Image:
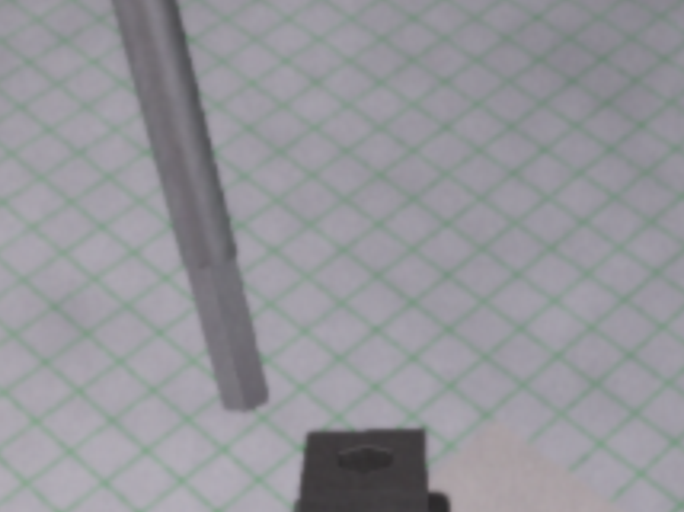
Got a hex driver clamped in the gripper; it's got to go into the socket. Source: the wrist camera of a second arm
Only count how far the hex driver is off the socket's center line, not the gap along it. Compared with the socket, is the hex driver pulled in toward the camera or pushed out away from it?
Pushed out

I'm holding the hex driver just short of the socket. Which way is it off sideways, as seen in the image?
Left.

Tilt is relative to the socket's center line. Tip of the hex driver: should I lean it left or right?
Left.

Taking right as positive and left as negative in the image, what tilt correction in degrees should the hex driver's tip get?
-6.4°
